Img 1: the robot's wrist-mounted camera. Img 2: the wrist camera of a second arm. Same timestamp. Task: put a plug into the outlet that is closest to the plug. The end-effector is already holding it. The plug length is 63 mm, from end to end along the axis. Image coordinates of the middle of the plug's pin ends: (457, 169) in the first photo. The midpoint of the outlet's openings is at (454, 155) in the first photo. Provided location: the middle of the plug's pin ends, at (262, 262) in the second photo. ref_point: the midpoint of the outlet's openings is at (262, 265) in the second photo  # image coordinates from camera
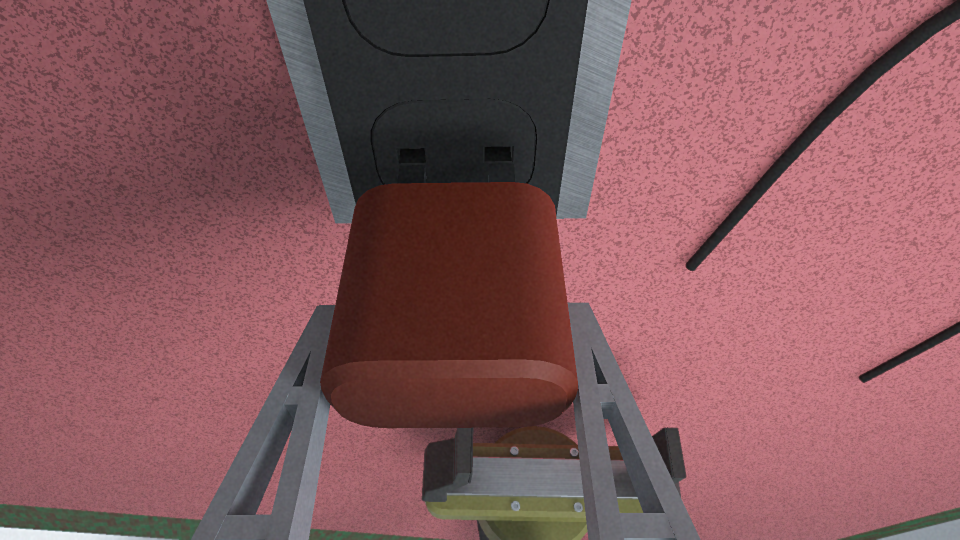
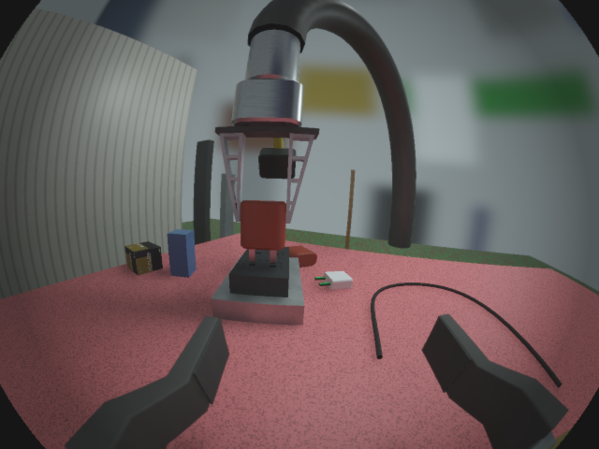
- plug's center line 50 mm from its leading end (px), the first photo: (451, 340)
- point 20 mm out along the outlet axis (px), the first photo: (454, 212)
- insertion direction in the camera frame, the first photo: [-0.02, -0.78, 0.62]
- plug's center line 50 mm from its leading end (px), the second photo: (263, 214)
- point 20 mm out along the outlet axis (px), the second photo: (262, 247)
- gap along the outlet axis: 4.0 mm
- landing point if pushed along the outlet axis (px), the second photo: (262, 265)
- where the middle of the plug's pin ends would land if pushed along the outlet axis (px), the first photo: (457, 159)

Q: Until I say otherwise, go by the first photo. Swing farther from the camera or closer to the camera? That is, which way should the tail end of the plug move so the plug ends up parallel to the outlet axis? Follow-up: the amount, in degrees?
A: farther, 1°

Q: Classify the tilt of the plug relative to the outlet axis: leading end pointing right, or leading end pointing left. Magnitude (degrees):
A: right, 1°

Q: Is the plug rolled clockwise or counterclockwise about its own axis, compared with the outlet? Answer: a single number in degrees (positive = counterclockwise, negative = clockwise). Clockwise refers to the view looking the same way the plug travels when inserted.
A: 0

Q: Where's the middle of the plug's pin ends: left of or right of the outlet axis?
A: right

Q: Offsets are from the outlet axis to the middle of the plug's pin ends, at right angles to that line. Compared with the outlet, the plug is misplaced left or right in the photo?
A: Right

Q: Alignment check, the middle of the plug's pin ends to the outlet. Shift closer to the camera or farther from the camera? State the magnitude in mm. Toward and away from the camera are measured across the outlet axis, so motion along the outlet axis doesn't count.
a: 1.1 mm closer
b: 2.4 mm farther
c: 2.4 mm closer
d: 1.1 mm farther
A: a

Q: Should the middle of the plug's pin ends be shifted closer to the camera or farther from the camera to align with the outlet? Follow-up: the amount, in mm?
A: closer, 1.1 mm
